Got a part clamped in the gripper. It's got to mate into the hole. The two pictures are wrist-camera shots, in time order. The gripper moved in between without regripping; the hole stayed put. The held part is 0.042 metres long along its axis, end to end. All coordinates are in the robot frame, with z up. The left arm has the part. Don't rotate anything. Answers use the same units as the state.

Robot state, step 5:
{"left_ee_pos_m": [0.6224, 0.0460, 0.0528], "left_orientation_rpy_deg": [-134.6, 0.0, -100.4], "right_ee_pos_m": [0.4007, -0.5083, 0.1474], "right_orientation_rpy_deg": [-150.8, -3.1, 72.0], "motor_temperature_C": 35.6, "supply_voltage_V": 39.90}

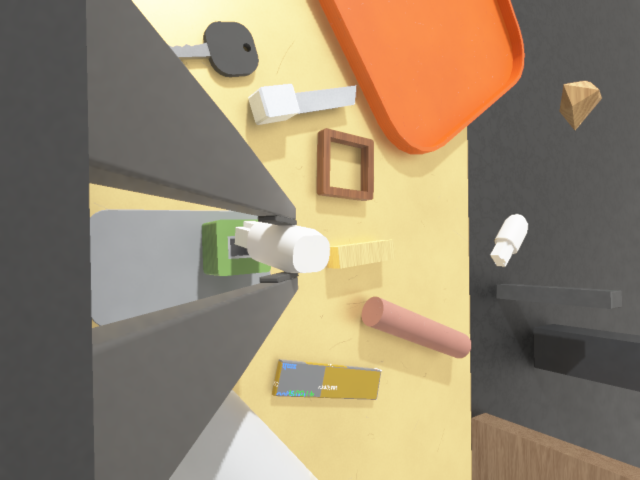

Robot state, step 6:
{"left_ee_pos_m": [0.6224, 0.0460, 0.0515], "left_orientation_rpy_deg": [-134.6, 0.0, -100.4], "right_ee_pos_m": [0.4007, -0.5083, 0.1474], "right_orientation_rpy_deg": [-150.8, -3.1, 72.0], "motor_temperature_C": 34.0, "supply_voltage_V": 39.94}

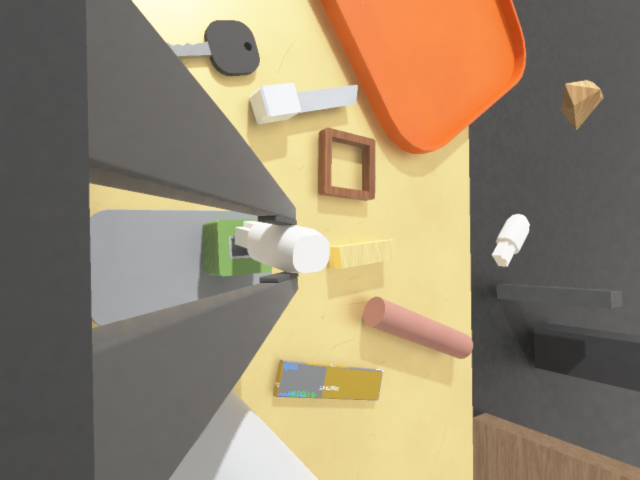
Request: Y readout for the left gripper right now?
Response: 0.0460 m

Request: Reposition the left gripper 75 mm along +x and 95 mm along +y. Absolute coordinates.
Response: [0.6974, 0.1410, 0.0515]

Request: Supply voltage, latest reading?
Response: 39.94 V
